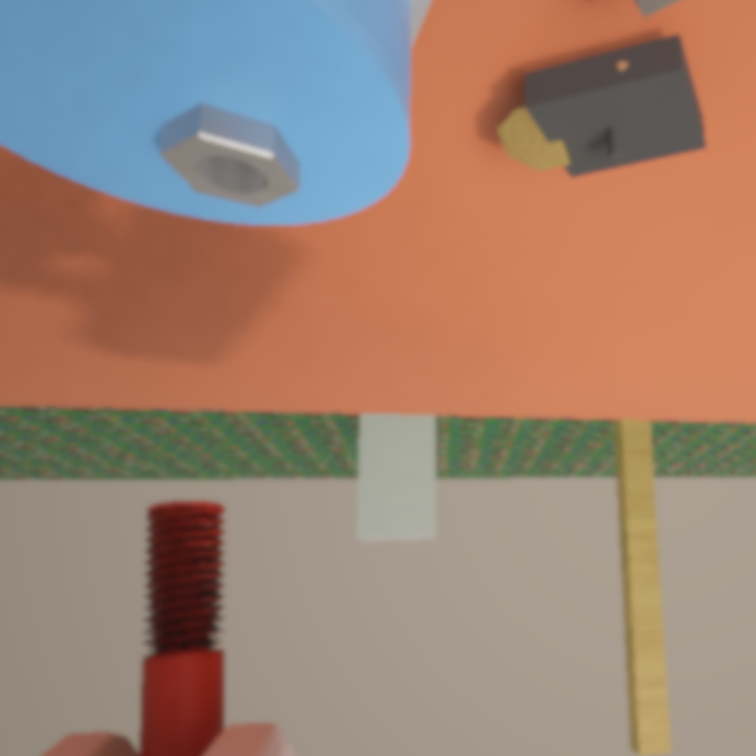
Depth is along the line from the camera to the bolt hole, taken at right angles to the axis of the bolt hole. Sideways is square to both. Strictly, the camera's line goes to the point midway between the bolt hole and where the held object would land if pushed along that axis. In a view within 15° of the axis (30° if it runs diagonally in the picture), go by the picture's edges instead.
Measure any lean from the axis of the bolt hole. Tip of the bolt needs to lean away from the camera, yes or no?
No
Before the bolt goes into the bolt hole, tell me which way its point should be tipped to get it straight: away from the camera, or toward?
Toward
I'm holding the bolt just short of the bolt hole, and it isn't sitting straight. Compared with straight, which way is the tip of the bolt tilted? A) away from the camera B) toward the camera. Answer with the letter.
A
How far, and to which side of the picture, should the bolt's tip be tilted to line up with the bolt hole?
3° to the right
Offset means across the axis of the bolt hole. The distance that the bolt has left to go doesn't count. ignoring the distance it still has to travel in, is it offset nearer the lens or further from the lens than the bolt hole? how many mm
nearer the lens, 10.5 mm
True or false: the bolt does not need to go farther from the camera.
False
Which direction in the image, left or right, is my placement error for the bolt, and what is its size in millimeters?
Left, 2.2 mm
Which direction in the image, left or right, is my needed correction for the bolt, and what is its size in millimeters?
Right, 2.2 mm
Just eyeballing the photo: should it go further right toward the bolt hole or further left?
It should go further right.
